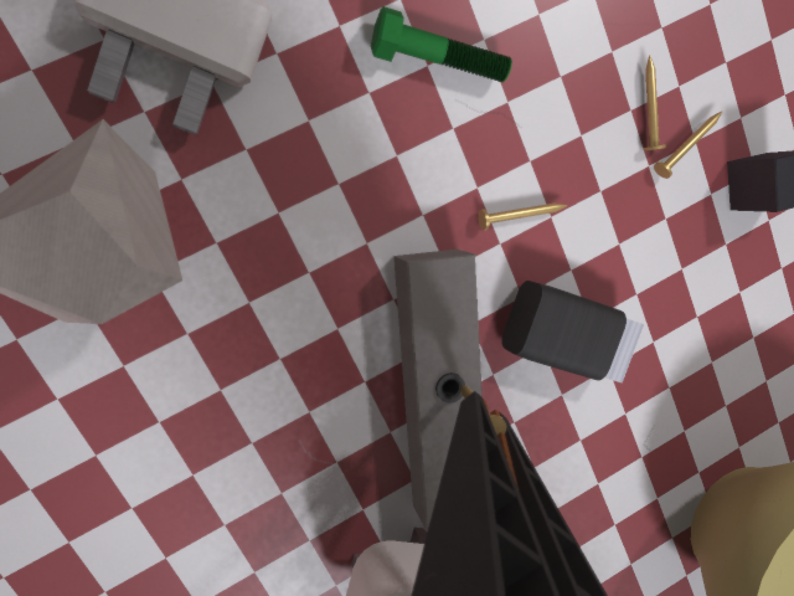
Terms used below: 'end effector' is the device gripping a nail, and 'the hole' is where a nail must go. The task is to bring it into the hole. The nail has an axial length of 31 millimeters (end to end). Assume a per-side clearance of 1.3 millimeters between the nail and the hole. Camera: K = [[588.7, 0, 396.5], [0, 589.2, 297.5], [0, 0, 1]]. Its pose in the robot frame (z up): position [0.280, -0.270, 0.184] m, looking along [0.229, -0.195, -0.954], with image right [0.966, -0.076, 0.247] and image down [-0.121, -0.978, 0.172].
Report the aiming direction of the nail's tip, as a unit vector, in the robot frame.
[0.08, 0.04, -1.00]
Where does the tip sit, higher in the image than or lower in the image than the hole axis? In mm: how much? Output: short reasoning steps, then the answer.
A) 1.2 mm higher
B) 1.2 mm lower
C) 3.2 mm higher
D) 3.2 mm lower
Tip at (461, 385), hole at (451, 388)
Gap along the axis ≈ 1.4 mm
Pushed straight in, it lands at (459, 384)
Its miss has a component of 3.7 px toward the top of the picture
Scale that way ≈ 3.06 px/mm
Offset = 3.7 / 3.06 = 1.2 mm
Final answer: A
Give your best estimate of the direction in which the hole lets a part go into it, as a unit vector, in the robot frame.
[0.00, 0.00, -1.00]
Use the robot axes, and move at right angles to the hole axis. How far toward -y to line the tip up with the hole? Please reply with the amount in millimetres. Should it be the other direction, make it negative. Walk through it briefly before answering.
Move to the right ≈ -2.8 mm, along [1.00, -0.08, 0.00]
Move toward the bottom of the picture ≈ 1.2 mm, along [-0.08, -1.00, 0.00]
y: -2.8 × -0.08 + 1.2 × -1.0 = -1.0 mm
Final answer: 1.0
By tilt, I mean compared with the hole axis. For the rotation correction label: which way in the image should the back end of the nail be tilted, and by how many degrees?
Right, 5°
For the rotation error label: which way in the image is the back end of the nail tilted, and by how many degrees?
Left, 5°
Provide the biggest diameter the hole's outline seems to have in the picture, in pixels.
18
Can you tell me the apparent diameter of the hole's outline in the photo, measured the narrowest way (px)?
16
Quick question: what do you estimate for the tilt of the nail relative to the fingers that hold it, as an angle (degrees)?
17
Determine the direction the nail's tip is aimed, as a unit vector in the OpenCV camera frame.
[-0.17, -0.22, 0.96]
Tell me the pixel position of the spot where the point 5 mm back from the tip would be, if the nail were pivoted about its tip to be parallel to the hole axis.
(467, 390)
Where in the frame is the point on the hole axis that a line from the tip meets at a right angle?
(452, 390)
